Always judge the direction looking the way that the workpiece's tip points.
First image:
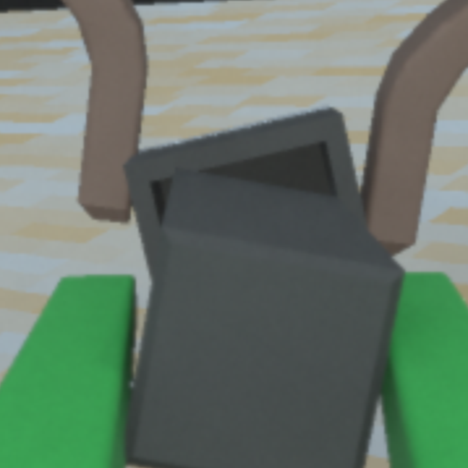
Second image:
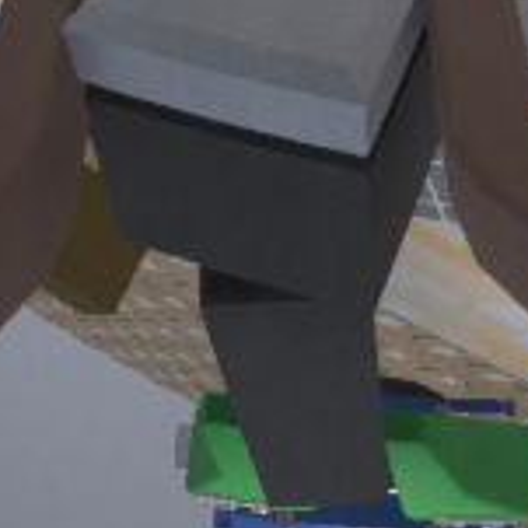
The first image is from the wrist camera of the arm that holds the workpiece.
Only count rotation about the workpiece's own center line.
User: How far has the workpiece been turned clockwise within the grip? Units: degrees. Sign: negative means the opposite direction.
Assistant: 11

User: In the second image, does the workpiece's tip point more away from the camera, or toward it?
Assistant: toward

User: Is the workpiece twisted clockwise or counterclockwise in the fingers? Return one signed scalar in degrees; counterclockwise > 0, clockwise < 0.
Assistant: -11

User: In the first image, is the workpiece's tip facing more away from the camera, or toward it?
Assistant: away
